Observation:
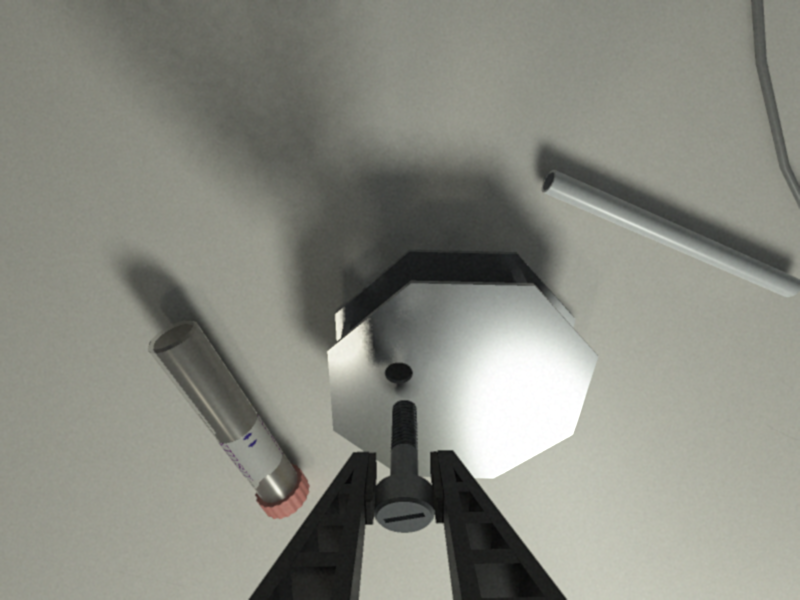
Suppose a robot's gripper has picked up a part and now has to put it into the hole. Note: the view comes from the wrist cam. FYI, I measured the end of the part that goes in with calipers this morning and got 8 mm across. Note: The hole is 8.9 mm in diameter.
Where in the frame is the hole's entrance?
[398, 373]

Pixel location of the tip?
[404, 407]

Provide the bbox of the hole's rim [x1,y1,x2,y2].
[384, 362, 412, 383]

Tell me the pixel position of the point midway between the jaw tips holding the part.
[403, 462]

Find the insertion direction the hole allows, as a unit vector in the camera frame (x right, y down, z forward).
[-0.01, -0.52, 0.85]

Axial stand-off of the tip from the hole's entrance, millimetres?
4.6 mm

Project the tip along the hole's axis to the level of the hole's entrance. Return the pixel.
[404, 397]

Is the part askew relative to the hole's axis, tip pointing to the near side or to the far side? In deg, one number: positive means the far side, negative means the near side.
-2

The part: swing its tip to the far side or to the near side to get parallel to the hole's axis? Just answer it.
far side

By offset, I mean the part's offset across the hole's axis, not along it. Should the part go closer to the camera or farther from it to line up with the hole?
Closer

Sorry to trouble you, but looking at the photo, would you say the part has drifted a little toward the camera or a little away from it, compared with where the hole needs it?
away
